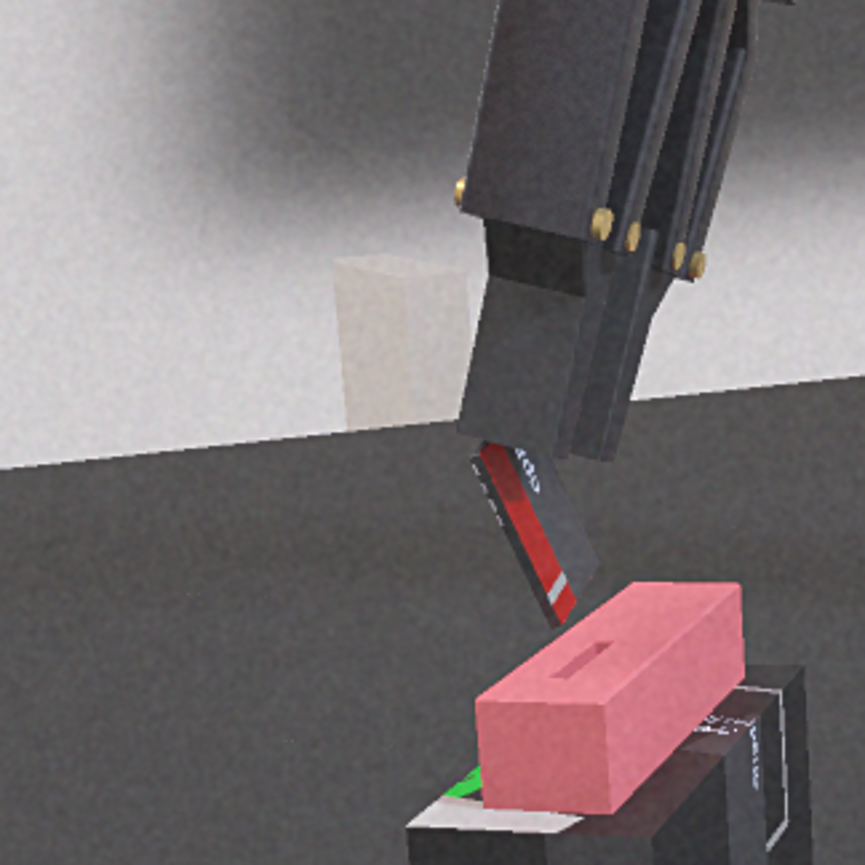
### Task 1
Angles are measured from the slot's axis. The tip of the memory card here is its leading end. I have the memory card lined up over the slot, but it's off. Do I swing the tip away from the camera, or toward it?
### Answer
Toward the camera.

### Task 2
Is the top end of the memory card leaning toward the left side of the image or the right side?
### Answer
Left side
